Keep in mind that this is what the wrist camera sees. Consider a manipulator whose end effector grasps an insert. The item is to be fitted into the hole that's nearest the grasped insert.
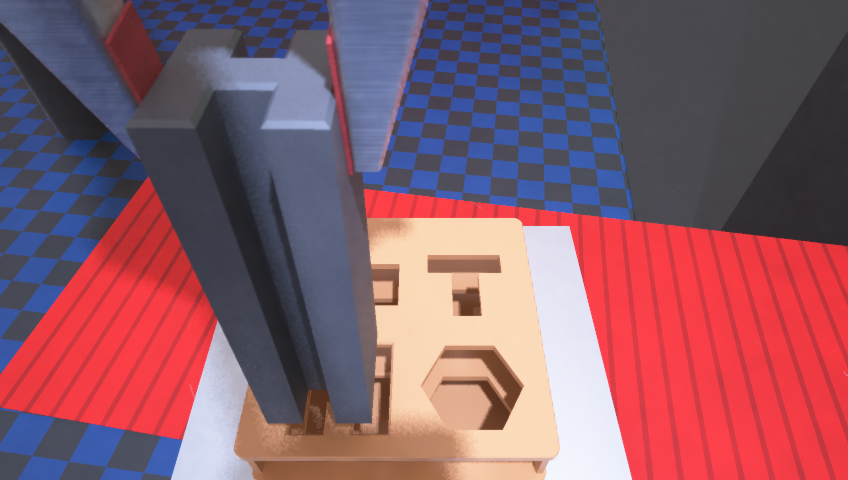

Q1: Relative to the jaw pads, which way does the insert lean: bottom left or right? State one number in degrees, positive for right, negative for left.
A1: -1
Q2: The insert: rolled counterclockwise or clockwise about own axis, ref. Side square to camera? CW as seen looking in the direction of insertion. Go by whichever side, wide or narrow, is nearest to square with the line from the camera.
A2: clockwise
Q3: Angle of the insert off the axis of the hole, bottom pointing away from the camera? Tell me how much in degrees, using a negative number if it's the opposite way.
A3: -1
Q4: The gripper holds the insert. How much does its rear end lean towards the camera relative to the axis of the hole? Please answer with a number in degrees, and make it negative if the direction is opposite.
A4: -1
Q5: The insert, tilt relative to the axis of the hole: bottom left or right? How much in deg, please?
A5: left, 1°
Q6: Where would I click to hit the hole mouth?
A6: x=342, y=385
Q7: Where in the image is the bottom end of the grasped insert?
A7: x=326, y=377
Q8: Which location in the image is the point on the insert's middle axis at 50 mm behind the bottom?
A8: x=309, y=309
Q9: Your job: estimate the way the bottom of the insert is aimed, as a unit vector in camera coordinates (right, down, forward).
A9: [-0.01, 0.68, 0.73]
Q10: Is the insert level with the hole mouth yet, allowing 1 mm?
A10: no
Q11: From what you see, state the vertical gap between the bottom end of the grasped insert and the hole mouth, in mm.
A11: 11.8 mm
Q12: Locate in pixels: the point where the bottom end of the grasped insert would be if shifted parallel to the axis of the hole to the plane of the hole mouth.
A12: x=329, y=389
